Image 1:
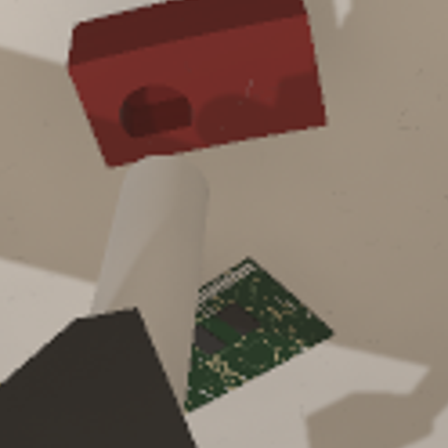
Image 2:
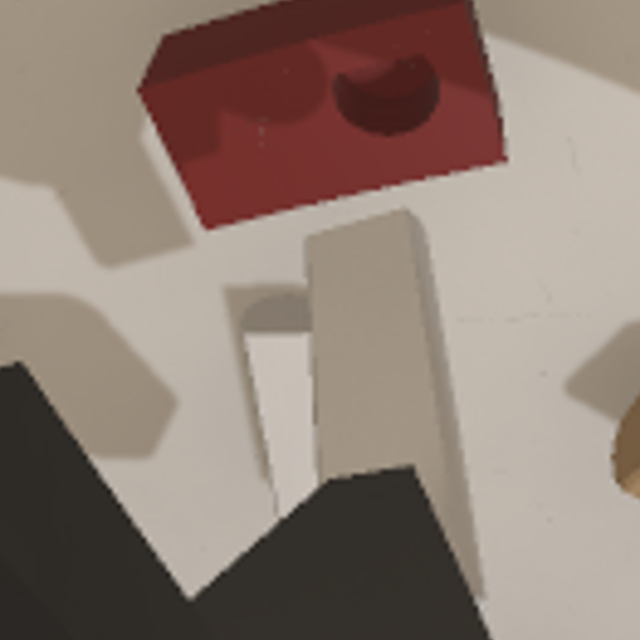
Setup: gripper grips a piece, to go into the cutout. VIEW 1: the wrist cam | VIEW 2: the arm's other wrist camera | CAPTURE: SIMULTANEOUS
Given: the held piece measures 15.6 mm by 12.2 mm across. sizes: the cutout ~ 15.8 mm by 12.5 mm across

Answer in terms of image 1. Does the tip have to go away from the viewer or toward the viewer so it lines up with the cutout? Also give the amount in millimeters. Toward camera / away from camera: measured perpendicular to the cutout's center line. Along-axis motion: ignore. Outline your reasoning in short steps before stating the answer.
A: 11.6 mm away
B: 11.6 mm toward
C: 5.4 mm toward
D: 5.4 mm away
Image 1: tip at (165, 191), cutout at (156, 115)
Image 2: tip at (366, 246), cutout at (386, 90)
Let g be the gap along the axis, d the offset away from image 1's camera, and s the offset to the right in image 1
s ≈ 1.8 mm
In image 1 it looks 13.6 mm out along the axis: 0.55 g + 0.84 d - 0.01 s = 13.6
In image 2 it looks 20.1 mm out along the axis: 0.46 g - 0.89 d + 0.07 s = 20.1
Solving: g = 33.0 mm, d = -5.4 mm
Answer: D
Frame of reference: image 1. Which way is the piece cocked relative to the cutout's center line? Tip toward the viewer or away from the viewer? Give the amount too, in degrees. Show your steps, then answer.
Tip at (165, 191)
30 mm back along its center line: (145, 303)
If it were straight, that would be at (166, 313)
The difference has a component of 9.3 px toward the viewer
At about 4.47 px/mm, that's 9.3 / 4.47 = 2.1 mm
Its tail end leans asin(2.1 / 30) = 4° that way, so its tip points away from the viewer
Answer: 4° away
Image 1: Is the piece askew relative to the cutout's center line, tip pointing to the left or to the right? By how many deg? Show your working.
Tip at (165, 191)
30 mm back along its center line: (145, 303)
If it were straight, that would be at (166, 313)
The difference has a component of 21.2 px to the left
At about 6.56 px/mm, that's 21.2 / 6.56 = 3.2 mm
Its tail end leans asin(3.2 / 30) = 6° that way, so its tip points to the right
Answer: 6° right
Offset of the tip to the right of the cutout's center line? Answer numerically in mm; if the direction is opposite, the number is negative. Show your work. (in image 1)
Tip at (165, 191), cutout at (156, 115)
Gap along the axis ≈ 33.0 mm
Pushed straight in, it lands at (164, 94)
Its miss has a component of 8.3 px to the right
Scale that way ≈ 4.73 px/mm
Offset = 8.3 / 4.73 = 1.8 mm
Answer: 1.8
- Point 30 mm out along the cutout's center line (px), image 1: (156, 203)
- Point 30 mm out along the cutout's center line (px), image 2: (380, 198)
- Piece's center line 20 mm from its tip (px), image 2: (378, 356)
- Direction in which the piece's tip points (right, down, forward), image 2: [-0.06, -0.83, 0.55]
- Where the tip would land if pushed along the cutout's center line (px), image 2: (375, 122)
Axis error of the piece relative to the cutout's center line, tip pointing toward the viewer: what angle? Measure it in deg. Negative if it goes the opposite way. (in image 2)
3
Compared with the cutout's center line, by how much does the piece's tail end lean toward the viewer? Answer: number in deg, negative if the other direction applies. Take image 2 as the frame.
-3
